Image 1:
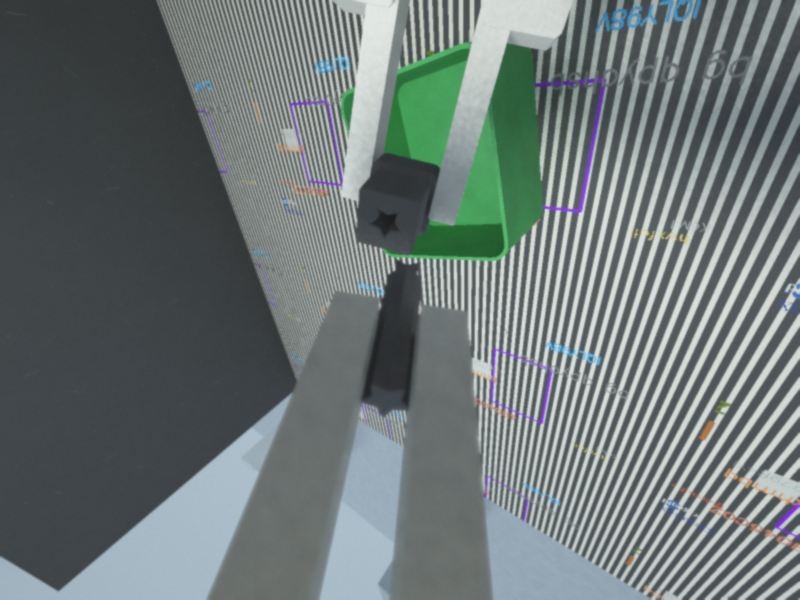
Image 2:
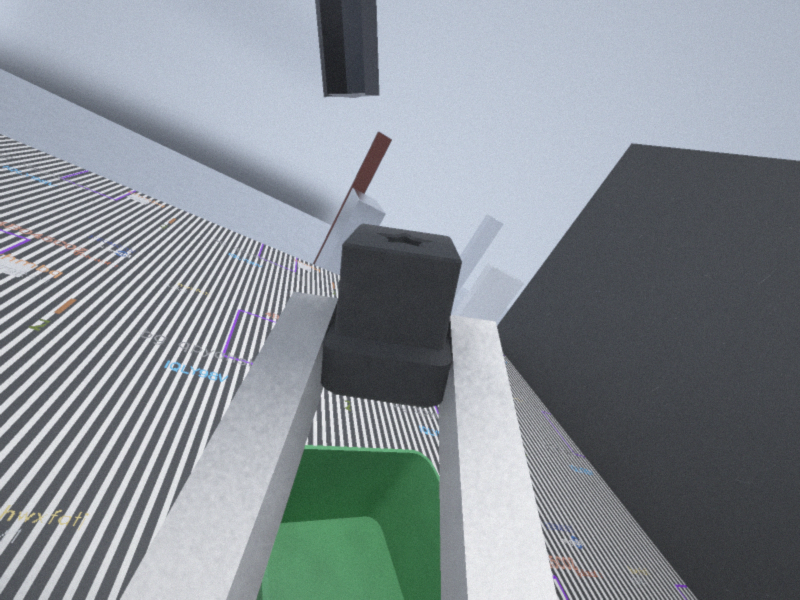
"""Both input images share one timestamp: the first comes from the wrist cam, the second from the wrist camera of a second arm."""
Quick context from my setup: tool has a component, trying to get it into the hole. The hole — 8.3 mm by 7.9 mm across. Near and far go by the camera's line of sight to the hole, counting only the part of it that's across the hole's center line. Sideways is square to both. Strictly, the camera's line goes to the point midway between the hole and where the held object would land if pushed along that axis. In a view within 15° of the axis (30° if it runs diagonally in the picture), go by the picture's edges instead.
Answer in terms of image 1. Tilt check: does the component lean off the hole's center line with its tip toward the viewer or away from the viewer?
away
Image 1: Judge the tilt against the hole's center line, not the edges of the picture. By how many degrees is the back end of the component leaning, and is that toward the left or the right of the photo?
7°, toward the right.
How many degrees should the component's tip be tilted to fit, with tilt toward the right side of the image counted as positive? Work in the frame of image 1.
7°
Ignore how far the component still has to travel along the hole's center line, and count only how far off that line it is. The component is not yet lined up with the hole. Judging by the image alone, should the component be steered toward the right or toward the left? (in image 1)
Toward the left
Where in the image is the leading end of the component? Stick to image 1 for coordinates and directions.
[405, 273]
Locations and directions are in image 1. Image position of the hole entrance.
[385, 223]
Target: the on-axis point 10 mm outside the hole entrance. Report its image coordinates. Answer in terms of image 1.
[374, 242]
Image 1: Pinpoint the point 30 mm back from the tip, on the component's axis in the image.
[389, 378]
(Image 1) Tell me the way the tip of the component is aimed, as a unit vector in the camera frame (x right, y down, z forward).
[0.11, -0.59, 0.80]
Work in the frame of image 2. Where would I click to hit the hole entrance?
[404, 238]
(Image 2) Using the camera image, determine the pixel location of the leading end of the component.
[350, 95]
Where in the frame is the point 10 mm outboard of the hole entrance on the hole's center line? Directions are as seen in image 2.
[414, 170]
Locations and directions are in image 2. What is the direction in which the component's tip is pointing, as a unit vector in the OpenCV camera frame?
[0.02, 0.91, 0.42]
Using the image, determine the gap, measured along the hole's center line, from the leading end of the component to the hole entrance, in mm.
18 mm
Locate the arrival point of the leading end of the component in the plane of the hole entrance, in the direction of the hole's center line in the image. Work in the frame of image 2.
[339, 229]
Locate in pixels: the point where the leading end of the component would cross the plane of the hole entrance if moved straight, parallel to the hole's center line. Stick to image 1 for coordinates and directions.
[422, 233]
